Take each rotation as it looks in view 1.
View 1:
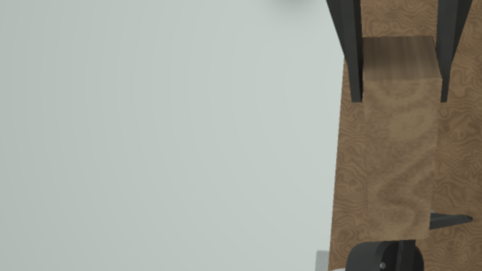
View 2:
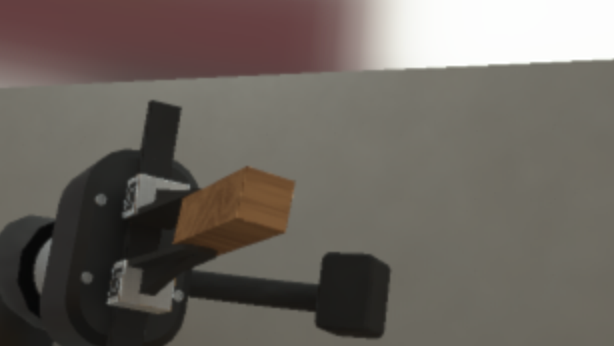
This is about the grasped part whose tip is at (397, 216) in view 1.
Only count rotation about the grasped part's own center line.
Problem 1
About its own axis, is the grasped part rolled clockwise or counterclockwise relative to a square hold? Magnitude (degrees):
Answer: 4° counterclockwise
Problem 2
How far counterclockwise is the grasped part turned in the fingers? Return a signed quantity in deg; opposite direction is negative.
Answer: 4
